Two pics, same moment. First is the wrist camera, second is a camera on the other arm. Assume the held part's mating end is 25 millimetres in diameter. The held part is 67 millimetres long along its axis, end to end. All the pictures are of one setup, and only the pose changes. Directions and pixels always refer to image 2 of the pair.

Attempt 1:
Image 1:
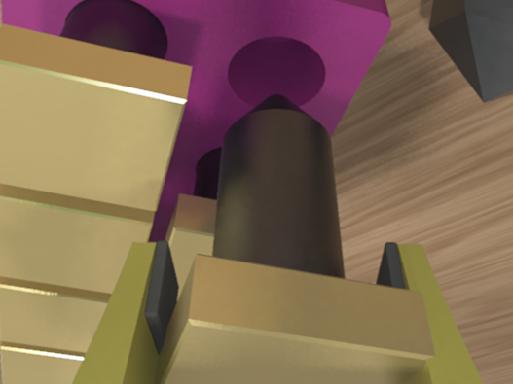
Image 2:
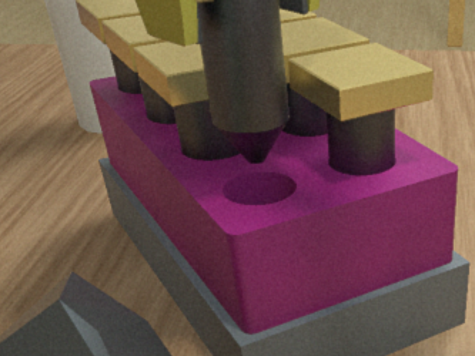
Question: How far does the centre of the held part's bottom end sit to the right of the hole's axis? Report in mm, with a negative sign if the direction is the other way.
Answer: 0.0

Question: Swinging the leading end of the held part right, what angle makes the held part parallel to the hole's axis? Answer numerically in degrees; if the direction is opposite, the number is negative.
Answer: 0

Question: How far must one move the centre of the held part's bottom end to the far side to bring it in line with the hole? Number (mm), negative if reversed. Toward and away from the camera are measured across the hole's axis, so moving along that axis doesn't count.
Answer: 0.0

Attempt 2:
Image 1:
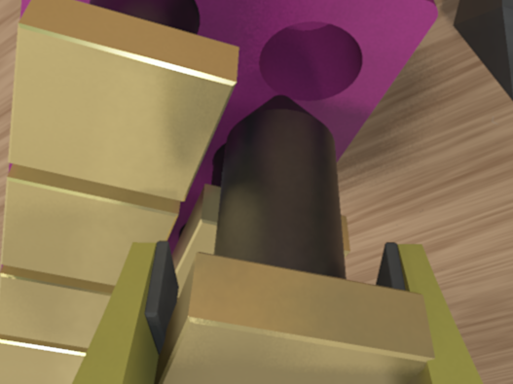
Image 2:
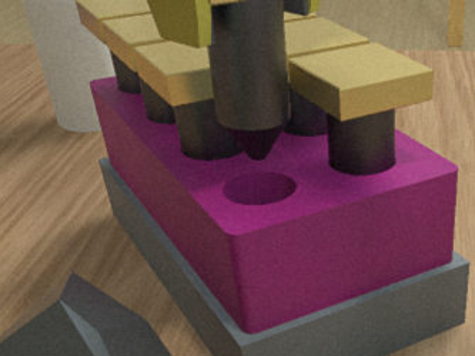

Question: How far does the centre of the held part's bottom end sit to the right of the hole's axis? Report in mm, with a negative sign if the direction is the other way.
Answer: 0.8

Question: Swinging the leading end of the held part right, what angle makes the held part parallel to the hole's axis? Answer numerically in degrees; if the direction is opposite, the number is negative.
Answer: 1

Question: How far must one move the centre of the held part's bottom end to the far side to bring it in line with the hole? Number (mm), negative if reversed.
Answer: -10.2

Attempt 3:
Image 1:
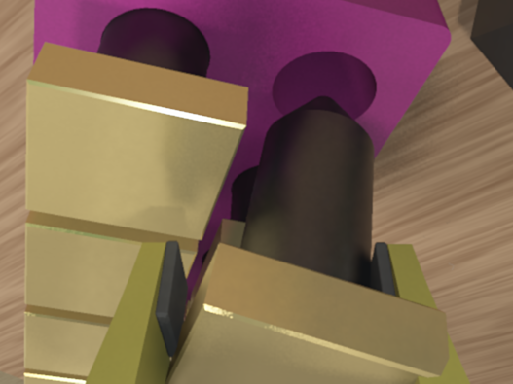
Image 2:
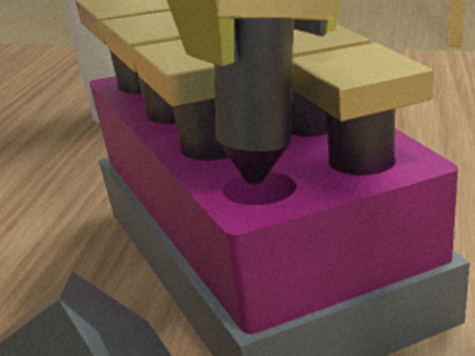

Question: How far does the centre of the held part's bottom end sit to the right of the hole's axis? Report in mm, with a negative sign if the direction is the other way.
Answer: -1.7

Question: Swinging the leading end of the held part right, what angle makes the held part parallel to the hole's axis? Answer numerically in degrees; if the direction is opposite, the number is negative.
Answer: 7

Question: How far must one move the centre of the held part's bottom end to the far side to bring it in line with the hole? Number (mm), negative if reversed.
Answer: -2.1

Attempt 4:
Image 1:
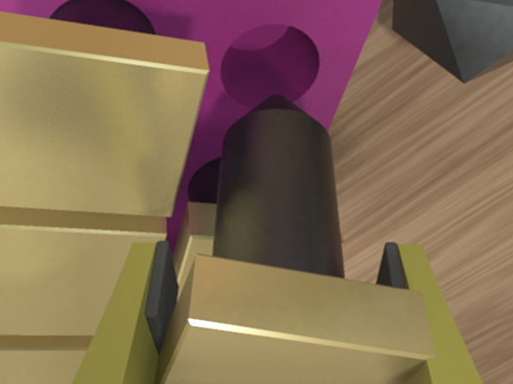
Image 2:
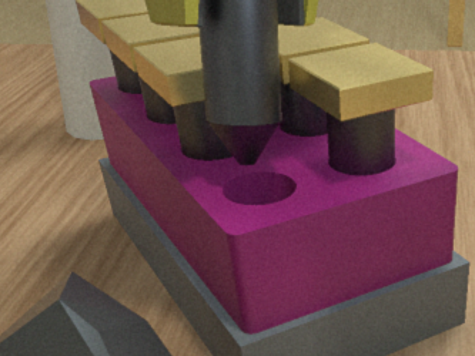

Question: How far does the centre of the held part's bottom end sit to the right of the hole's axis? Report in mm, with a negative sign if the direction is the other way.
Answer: -3.3

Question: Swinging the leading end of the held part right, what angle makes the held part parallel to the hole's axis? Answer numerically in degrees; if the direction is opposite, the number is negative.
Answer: 4

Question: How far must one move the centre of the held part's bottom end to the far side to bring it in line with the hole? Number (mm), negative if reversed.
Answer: -4.1

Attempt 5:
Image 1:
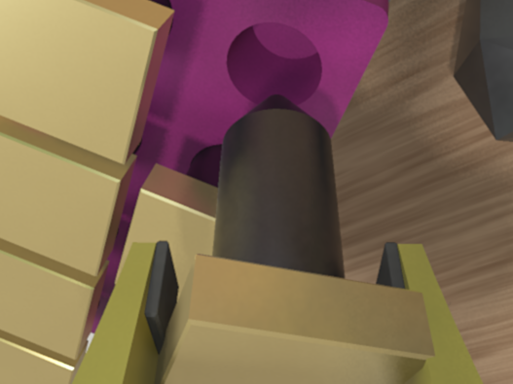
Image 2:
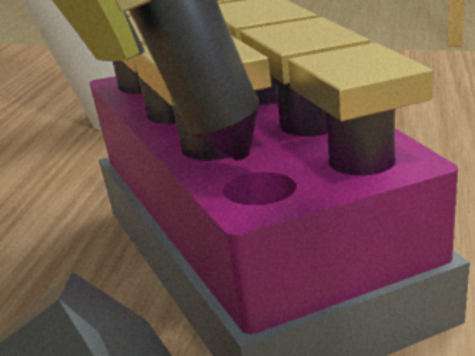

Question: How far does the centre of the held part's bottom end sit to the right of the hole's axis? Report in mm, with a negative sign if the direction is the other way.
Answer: -4.6

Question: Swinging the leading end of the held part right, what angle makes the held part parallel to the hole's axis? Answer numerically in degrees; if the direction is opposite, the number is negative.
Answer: -16

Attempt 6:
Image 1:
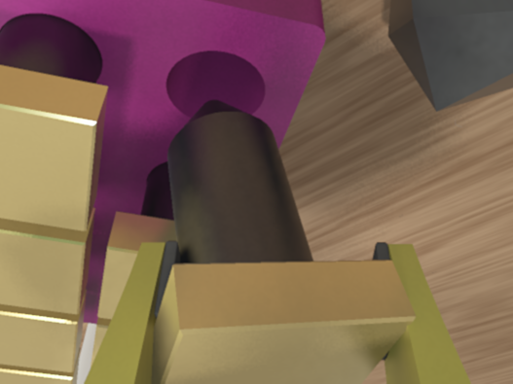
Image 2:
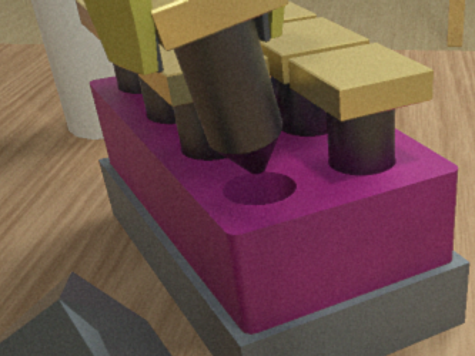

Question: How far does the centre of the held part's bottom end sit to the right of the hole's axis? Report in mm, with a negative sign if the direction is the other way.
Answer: 0.1

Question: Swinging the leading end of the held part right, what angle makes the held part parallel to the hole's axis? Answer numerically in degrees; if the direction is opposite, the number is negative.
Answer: -9

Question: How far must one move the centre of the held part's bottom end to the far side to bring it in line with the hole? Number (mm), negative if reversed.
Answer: -0.1
